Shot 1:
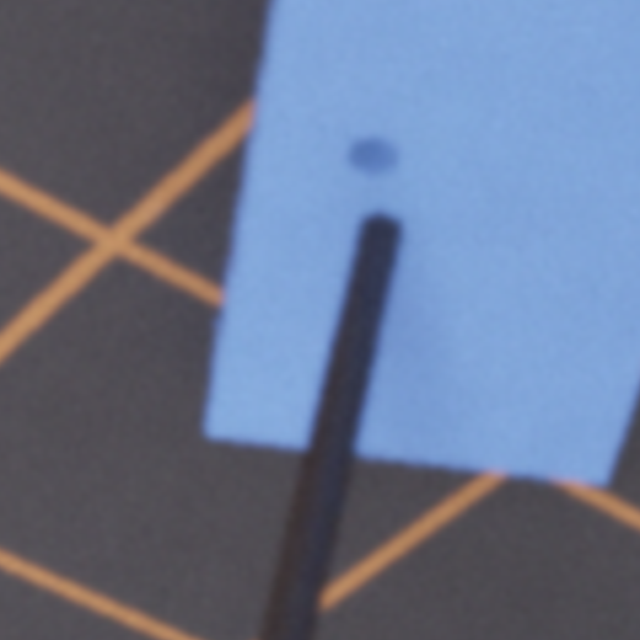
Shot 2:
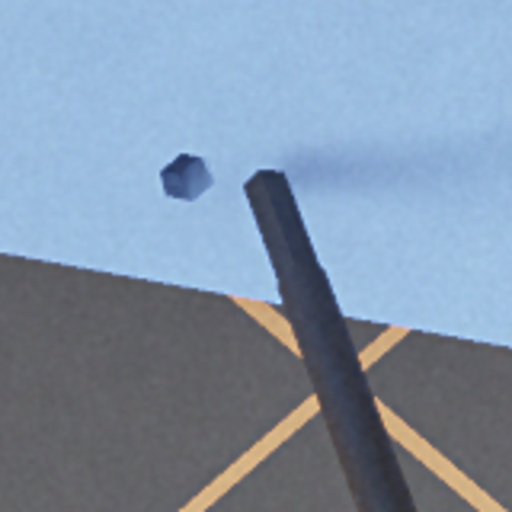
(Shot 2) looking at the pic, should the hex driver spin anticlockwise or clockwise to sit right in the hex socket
clockwise

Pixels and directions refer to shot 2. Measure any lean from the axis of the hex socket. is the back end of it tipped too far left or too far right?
left

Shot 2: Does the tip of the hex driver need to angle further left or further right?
Further left

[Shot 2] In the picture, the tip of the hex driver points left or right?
right

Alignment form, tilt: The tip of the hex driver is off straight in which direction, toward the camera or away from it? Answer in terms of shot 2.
The tip is off straight by 5° toward the camera.

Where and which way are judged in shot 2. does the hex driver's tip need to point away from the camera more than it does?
yes

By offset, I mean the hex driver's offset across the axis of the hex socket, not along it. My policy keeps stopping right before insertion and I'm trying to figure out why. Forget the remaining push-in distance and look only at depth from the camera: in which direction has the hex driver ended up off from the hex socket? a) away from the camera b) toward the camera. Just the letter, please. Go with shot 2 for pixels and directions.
a

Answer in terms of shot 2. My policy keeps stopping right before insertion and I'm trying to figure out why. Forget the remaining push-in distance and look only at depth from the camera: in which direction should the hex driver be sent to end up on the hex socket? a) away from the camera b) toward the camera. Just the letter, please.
b

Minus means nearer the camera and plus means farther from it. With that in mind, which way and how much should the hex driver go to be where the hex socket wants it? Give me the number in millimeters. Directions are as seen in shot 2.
-2.0 mm

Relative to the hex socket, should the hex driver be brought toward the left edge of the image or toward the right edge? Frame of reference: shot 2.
It should be brought toward the left edge.

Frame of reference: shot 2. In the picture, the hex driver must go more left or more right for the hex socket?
More left
